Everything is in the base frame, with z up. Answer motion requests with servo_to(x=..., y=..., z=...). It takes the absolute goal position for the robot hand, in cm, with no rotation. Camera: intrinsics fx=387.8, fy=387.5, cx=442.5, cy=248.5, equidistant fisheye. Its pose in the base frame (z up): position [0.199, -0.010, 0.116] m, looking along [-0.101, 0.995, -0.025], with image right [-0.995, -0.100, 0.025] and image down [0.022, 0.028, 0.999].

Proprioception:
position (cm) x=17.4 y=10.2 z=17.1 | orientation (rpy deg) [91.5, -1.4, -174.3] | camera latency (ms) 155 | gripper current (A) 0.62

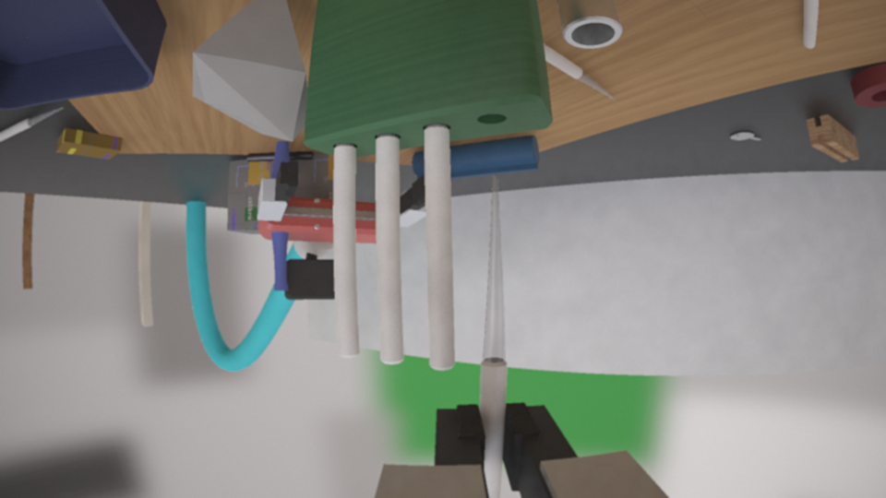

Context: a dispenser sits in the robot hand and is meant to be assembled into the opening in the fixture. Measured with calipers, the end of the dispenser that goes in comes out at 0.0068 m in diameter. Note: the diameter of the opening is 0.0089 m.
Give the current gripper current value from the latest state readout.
0.62 A
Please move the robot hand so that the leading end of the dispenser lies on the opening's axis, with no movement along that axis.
servo_to(x=17.4, y=10.2, z=17.1)
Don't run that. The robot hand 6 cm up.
servo_to(x=17.4, y=10.2, z=23.1)
